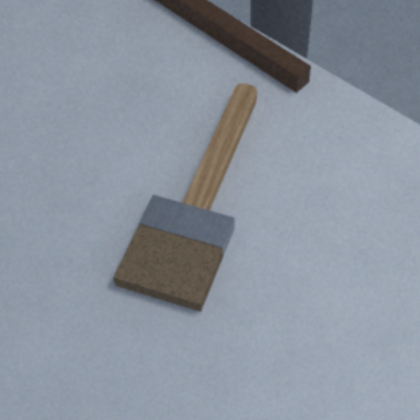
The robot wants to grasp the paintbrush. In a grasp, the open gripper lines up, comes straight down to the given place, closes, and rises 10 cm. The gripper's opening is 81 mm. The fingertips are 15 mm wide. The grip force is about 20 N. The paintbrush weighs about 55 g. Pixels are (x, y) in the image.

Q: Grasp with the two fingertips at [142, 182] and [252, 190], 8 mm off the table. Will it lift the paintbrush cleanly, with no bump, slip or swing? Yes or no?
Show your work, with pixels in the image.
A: Way in: clear.
The fingers overlap it by 4 mm from their tips.
Width at the pads: 21 mm
Once gripped, the pads press on it head-on.
Weight: about 55 g
Center of mass: [194, 211], 21 mm horizontally from the middle of where it's gripped
The pads can hold that.
Answer: Yes
